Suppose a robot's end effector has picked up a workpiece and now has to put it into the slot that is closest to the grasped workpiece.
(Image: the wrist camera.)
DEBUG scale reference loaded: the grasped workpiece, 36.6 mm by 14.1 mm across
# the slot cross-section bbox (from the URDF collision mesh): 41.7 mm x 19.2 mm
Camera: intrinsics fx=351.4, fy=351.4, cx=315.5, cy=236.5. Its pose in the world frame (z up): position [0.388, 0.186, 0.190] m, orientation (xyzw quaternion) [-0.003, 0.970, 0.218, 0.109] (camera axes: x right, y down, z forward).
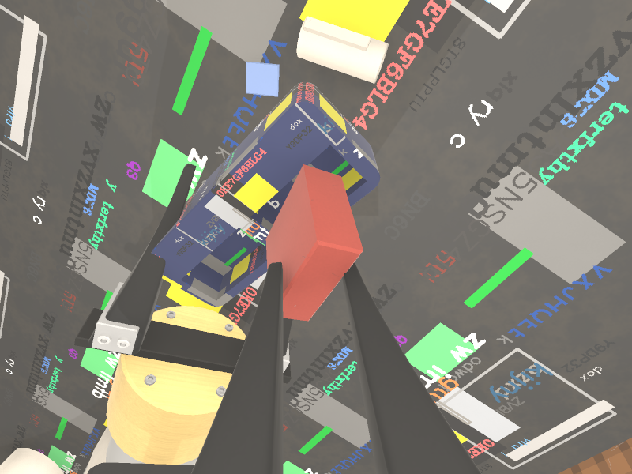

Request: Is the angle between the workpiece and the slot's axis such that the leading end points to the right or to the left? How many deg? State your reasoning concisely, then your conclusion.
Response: Leading end at (300, 208)
30 mm back along its center line: (310, 272)
If it were straight, that would be at (298, 264)
The difference has a component of 12.9 px to the right
At about 3.31 px/mm, that's 12.9 / 3.31 = 3.9 mm
Its back end leans asin(3.9 / 30) = 7° that way, so its leading end points to the left
So: 7° left
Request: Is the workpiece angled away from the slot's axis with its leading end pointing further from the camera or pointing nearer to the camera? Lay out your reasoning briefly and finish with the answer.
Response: If it were straight, the workpiece would be seen about 34° from end-on
It's seen about 42° from end-on
Its back end leans 42 - 34 = 8° further from the camera, so its leading end points nearer to the camera
So: Nearer
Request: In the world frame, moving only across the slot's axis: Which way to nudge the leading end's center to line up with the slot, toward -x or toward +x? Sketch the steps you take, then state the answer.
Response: Move to the right ≈ 2.0 mm, along [-0.97, 0.09, -0.23]
Move further from the camera ≈ -1.7 mm, along [0.14, 0.97, -0.21]
x: 2.0 × -0.97 + -1.7 × 0.14 = -2.2 mm
So: -x
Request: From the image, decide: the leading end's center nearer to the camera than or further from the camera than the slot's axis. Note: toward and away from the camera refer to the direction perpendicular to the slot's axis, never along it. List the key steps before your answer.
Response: Leading end at (300, 208), slot at (306, 199)
Gap along the axis ≈ 3.3 mm
Pushed straight in, it lands at (301, 203)
Its miss has a component of 3.9 px further from the camera
Scale that way ≈ 2.27 px/mm
Offset = 3.9 / 2.27 = 1.7 mm
So: Further
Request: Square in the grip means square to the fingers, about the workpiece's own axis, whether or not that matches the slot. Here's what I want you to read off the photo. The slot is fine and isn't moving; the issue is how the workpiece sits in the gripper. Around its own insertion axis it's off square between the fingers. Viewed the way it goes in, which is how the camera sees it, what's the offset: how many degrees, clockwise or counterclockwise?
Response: 28 degrees clockwise
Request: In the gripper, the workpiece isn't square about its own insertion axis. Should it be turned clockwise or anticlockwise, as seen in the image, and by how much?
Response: anticlockwise, 28°
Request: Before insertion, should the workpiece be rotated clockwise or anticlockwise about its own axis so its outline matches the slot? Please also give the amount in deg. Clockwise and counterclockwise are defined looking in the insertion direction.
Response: 21° clockwise
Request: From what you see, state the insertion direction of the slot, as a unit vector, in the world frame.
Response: [0.20, -0.23, -0.95]
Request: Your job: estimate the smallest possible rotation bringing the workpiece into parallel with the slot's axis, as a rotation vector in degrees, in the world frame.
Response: [8, 7, 0]
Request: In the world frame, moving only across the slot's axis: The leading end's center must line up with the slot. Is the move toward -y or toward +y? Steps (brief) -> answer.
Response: Move to the right ≈ 2.0 mm, along [-0.97, 0.09, -0.23]
Move further from the camera ≈ -1.7 mm, along [0.14, 0.97, -0.21]
y: 2.0 × 0.09 + -1.7 × 0.97 = -1.5 mm
So: -y
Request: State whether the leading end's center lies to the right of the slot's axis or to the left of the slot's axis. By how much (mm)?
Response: 2.0 mm left
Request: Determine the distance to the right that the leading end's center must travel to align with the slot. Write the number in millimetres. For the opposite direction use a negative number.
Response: 2.0
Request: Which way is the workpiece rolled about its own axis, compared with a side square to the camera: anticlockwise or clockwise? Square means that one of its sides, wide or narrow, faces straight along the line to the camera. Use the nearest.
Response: Clockwise
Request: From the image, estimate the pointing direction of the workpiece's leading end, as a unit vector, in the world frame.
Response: [0.31, -0.36, -0.88]
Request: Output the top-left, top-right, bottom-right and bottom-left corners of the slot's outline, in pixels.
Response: (250, 216), (330, 144), (367, 181), (287, 244)
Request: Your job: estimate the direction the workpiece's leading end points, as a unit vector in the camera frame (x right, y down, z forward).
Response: [-0.13, -0.71, 0.69]
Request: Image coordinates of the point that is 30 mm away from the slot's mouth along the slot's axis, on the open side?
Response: (305, 253)
